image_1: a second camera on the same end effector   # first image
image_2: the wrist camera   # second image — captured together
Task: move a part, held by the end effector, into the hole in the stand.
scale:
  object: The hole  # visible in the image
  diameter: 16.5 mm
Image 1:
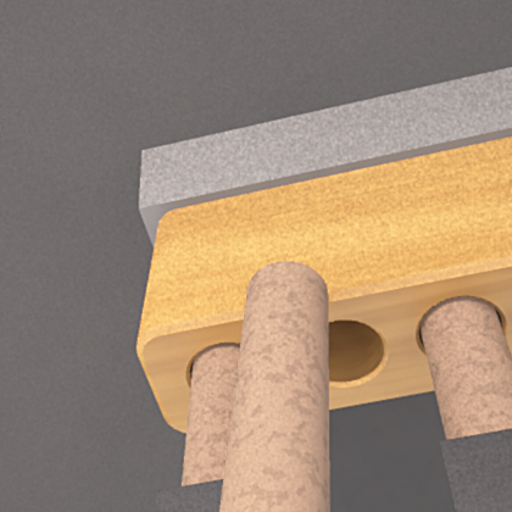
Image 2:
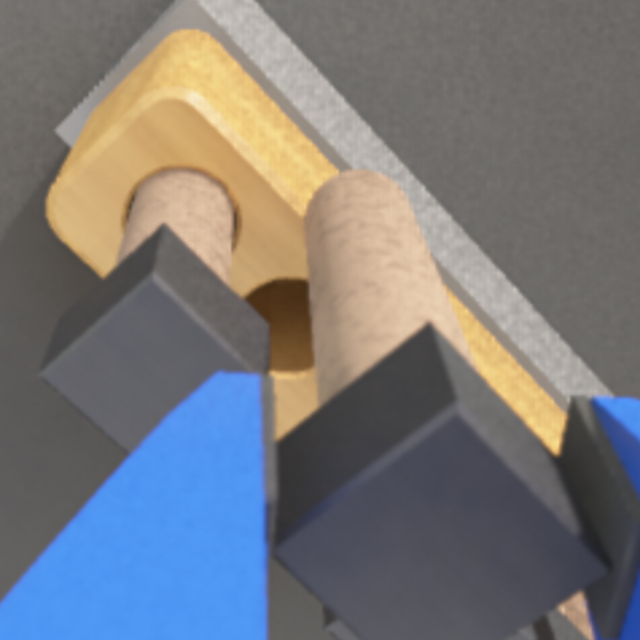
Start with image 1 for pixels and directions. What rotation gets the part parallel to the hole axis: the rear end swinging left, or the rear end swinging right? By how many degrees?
right, 4°
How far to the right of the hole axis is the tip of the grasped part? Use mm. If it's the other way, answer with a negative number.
-10
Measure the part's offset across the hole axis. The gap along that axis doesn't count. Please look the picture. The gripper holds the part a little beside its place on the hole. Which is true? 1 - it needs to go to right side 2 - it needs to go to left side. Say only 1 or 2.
1
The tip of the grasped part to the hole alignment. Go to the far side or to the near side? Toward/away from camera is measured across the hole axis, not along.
far side
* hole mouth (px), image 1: x=343, y=354
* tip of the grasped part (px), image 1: x=287, y=294
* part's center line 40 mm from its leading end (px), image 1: x=277, y=459
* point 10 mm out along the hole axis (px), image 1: x=347, y=390
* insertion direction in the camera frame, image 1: [0.00, -0.48, 0.88]
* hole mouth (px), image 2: x=288, y=328
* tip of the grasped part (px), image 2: x=357, y=221
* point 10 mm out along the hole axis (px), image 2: x=289, y=358
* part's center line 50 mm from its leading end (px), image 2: x=391, y=363
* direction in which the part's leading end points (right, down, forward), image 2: [0.09, -0.40, 0.91]
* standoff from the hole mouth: 3 mm
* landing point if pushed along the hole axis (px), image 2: x=356, y=215
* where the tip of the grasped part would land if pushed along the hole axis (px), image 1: x=287, y=285
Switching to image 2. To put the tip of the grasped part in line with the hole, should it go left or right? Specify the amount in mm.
left, 12 mm
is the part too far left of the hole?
no
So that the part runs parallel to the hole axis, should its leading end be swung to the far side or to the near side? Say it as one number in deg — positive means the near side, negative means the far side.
4
